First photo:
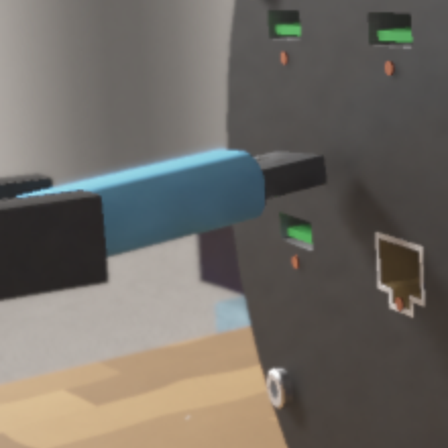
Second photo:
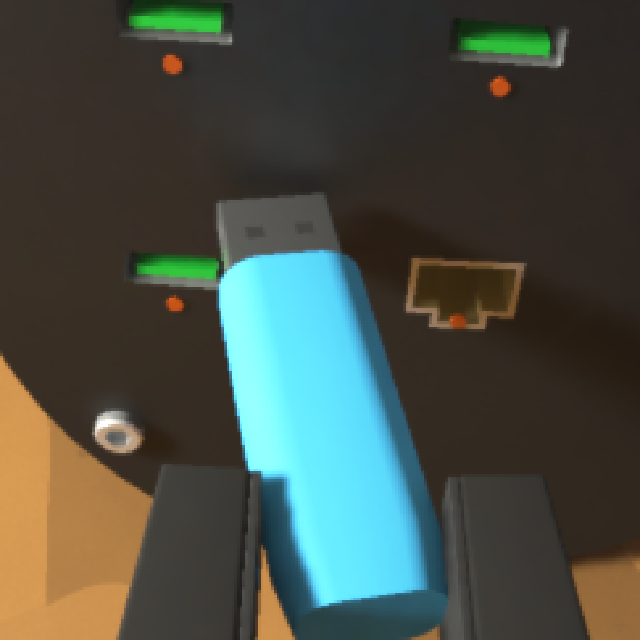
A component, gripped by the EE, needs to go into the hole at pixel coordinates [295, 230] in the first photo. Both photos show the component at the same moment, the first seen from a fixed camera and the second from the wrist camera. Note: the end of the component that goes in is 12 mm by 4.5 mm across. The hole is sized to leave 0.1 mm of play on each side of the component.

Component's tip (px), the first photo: (302, 167)
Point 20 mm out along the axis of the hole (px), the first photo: (180, 247)
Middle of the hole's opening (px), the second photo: (174, 270)
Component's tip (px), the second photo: (271, 211)
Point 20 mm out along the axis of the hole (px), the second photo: (152, 389)
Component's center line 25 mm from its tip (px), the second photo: (311, 381)
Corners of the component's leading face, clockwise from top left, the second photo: (217, 200), (325, 191), (323, 222), (217, 231)
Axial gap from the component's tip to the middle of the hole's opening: 3.3 mm
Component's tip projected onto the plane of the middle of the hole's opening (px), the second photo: (273, 194)
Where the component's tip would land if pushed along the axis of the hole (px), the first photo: (322, 164)
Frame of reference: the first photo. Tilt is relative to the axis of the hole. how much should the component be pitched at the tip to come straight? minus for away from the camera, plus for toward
+11°
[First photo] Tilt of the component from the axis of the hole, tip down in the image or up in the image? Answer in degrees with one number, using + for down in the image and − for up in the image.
-6
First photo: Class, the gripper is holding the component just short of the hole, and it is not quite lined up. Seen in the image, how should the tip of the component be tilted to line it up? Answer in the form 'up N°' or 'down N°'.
down 6°
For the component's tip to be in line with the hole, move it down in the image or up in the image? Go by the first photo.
Down
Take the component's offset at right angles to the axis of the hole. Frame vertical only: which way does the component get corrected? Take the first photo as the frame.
Toward the bottom
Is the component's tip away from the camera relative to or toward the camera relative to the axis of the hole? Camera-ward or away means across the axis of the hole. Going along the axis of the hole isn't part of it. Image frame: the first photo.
Toward
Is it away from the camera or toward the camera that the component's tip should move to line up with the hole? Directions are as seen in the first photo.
Away
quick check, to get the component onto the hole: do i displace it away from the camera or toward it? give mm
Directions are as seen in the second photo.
away from the camera, 13.2 mm
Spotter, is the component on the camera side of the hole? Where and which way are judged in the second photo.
Yes
